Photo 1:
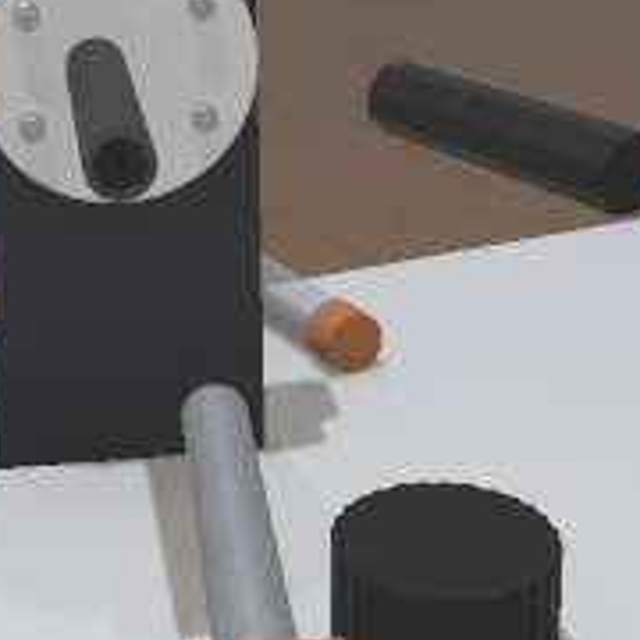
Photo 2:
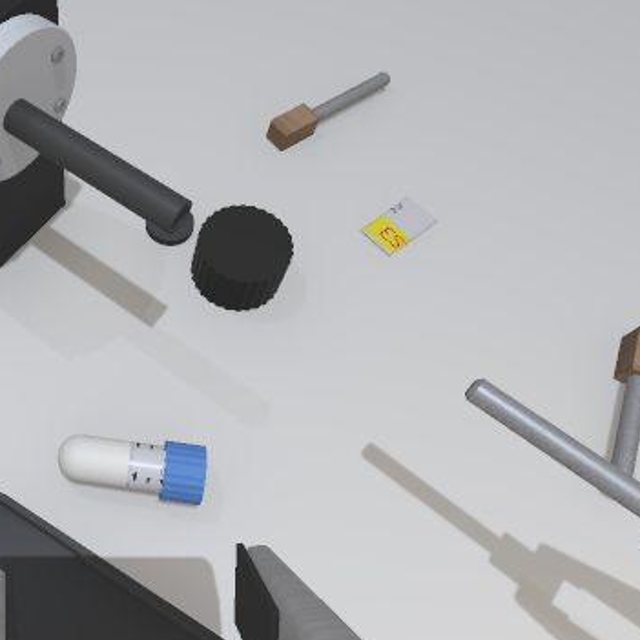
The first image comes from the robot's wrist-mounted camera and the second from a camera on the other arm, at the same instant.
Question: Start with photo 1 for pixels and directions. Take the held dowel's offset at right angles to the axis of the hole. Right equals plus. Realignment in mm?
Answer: -3.2 mm
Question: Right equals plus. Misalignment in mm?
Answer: 3.2 mm
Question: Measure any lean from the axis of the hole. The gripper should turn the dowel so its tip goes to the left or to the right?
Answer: So the tip goes to the left.
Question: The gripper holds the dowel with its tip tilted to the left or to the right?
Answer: The tip is tilted to the right.
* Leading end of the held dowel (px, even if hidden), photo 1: [213, 410]
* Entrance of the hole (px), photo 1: [120, 165]
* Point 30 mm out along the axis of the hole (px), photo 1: [136, 229]
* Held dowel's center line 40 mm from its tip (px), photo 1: [252, 629]
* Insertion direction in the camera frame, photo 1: [-0.09, -0.27, 0.96]
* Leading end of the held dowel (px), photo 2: [471, 386]
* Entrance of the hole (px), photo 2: [180, 218]
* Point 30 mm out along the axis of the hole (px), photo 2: [267, 272]
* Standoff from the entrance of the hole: 88.4 mm
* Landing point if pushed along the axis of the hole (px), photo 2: [186, 211]
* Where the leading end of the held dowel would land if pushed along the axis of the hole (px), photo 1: [140, 163]
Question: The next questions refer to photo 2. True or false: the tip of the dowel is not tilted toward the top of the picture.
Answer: False
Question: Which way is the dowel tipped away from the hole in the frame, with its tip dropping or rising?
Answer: rising
